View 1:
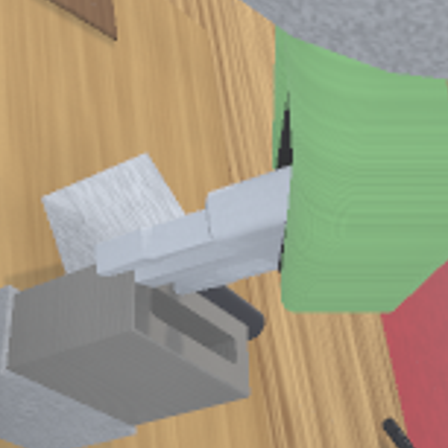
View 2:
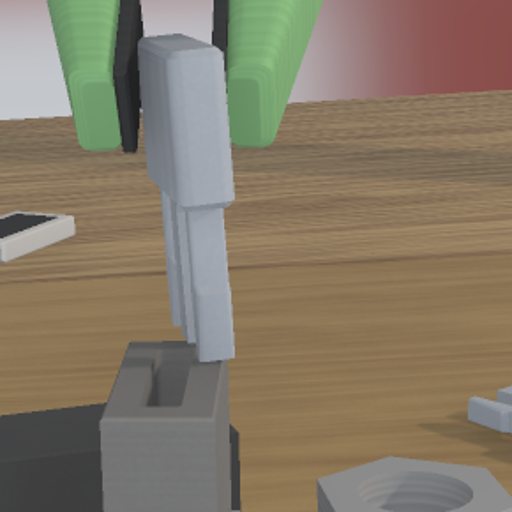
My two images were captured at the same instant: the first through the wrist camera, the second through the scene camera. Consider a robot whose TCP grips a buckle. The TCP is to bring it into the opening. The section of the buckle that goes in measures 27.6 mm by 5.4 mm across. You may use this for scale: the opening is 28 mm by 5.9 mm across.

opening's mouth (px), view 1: [196, 327]
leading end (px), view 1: [141, 270]
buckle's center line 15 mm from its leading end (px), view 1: [213, 250]
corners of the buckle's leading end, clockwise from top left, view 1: [94, 243], [180, 267], [183, 295], [97, 274]
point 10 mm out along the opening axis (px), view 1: [241, 313]
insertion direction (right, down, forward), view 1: [-0.82, 0.29, 0.50]
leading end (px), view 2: [202, 339]
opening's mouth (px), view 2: [168, 376]
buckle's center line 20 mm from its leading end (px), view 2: [191, 215]
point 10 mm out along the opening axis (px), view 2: [166, 311]
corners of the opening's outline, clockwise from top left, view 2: [156, 349], [194, 349], [181, 407], [138, 407]
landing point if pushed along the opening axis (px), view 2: [202, 342]
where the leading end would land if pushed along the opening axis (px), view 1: [139, 271]

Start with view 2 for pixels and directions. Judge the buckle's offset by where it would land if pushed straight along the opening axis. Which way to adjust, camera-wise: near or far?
Near.

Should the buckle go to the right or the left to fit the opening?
It should go to the left.

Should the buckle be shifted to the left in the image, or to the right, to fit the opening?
It should be shifted to the left.

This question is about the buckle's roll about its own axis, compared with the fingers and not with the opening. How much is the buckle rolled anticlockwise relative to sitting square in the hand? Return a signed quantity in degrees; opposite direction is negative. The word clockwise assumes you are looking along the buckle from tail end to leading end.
+15

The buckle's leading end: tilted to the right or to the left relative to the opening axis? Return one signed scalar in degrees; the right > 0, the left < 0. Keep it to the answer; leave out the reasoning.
+3

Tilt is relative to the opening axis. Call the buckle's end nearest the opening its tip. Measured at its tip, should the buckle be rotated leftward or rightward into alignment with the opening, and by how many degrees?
Leftward, 3°

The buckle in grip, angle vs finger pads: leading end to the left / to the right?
right

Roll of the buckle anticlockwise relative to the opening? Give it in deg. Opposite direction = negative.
+15

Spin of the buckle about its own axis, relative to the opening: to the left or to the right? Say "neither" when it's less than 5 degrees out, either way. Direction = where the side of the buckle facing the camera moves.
right
